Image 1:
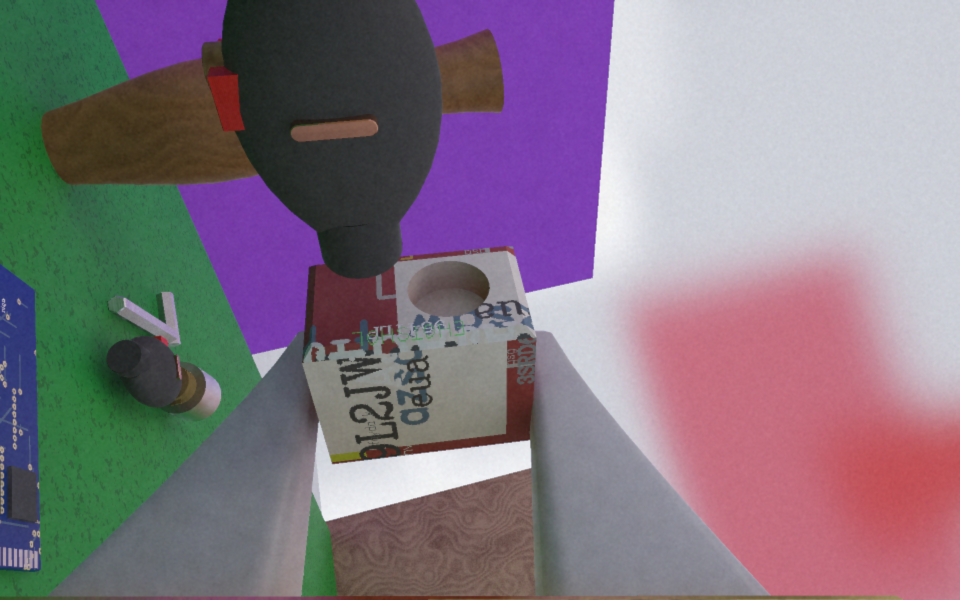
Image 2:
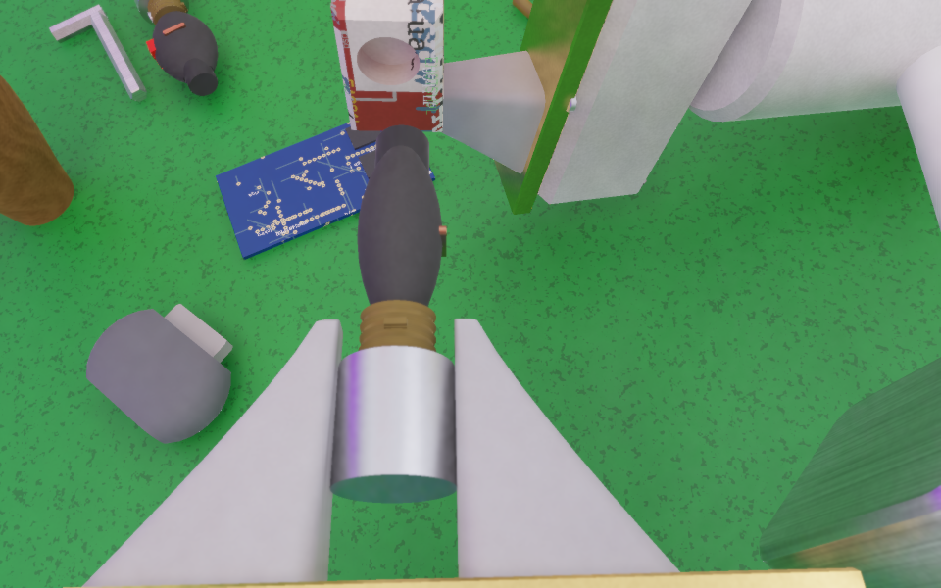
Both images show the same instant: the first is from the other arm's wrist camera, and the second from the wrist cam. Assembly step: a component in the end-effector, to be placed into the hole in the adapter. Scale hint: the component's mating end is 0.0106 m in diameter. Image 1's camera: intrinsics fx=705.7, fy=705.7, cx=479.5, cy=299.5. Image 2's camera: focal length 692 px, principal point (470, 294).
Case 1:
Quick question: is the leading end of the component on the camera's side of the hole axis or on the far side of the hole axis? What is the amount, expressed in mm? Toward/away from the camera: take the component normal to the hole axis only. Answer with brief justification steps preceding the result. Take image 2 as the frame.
Image 2: leading end at (402, 142), hole at (388, 62)
Image 1: leading end at (363, 252), hole at (448, 287)
Let g be the gap along the axis, d the offset away from image 2's camera, and s the offset to the right in image 2
s ≈ 3.8 mm
In image 2 it looks 14.9 mm out along the axis: 0.69 g + 0.72 d - 0.01 s = 14.9
In image 1 it looks -11.0 mm across the axis (right is positive): -1.0 d - 0.05 s = -11.0
Solving: g = 10.4 mm, d = 10.8 mm
Final answer: far side, 10.8 mm

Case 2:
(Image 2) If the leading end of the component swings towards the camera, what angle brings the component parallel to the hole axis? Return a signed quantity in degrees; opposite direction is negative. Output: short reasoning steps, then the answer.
If it were straight, the component would be seen about 50° from end-on
It's seen about 49° from end-on
Its back end leans 50 - 49 = 1° towards the camera, so its leading end points away from the camera
Final answer: 1

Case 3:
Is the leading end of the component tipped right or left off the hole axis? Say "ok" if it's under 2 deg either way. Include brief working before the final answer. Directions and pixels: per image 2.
Leading end at (402, 142)
50 mm back along its center line: (397, 376)
If it were straight, that would be at (390, 376)
The difference has a component of 6.3 px right
At about 6.06 px/mm, that's 6.3 / 6.06 = 1.0 mm
Its back end leans asin(1.0 / 50) = 1° that way, so its leading end points left
Final answer: ok
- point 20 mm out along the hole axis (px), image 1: (440, 172)
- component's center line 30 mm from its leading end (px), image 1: (325, 32)
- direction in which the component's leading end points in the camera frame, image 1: [0.01, 0.71, 0.71]
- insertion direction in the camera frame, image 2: [-0.01, -0.88, 0.47]
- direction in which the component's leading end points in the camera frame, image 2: [-0.03, -0.88, 0.48]
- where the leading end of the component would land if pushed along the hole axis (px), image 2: (404, 103)
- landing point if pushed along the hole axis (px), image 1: (372, 308)

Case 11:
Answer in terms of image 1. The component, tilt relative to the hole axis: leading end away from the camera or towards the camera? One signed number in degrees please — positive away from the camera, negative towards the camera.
1
